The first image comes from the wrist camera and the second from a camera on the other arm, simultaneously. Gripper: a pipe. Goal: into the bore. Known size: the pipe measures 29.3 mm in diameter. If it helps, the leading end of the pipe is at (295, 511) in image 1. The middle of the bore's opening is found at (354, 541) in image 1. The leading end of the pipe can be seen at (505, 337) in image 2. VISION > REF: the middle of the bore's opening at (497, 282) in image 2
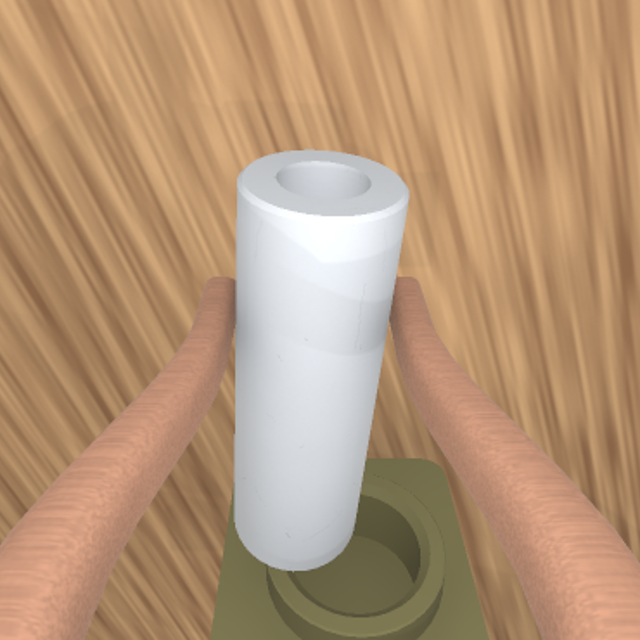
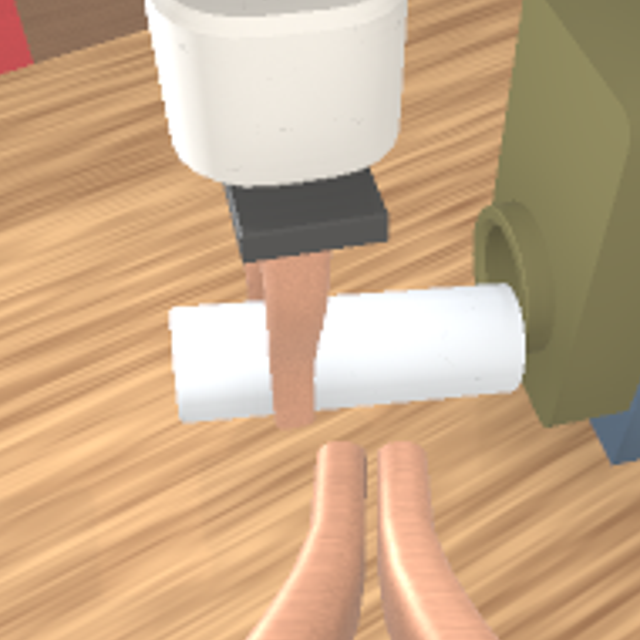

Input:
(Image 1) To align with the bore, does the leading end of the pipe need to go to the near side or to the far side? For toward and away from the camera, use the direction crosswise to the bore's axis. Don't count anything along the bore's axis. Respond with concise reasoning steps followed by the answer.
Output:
Image 1: tip at (295, 511), bore at (354, 541)
Image 2: tip at (505, 337), bore at (497, 282)
Let g be the gap along the axis, d the offset away from image 1's camera, and s the offset to the right in image 1
s ≈ -14.3 mm
In image 1 it looks 5.3 mm out along the axis: 0.61 g + 0.79 d + 0.06 s = 5.3
In image 2 it looks 0.2 mm out along the axis: 0.95 g + 0.24 d + 0.2 s = 0.2
Solving: g = 1.6 mm, d = 6.6 mm
Final answer: Near side

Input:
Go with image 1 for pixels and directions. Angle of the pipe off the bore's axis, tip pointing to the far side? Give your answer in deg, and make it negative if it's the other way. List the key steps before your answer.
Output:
If it were straight, the pipe would be seen about 40° from end-on
It's seen about 36° from end-on
Its rear end leans 40 - 36 = 4° to the near side, so its tip points to the far side
Final answer: +4

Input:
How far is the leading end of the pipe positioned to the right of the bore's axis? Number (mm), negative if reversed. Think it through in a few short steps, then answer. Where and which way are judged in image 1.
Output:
Tip at (295, 511), bore at (354, 541)
Gap along the axis ≈ 1.6 mm
Pushed straight in, it lands at (295, 515)
Its miss has a component of 60.0 px left
Scale that way ≈ 4.2 px/mm
Offset = 60.0 / 4.2 = 14.3 mm
Final answer: -14.3

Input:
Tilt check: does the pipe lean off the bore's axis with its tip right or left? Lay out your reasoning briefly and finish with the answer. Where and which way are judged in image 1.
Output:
Tip at (295, 511)
50 mm back along its center line: (308, 350)
If it were straight, that would be at (292, 339)
The difference has a component of 17.7 px right
At about 4.91 px/mm, that's 17.7 / 4.91 = 3.6 mm
Its rear end leans asin(3.6 / 50) = 4° that way, so its tip points left
Final answer: Left
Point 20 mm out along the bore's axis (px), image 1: (357, 478)
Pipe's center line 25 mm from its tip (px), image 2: (415, 345)
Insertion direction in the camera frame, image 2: [0.97, -0.19, 0.17]
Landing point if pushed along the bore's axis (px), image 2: (511, 336)
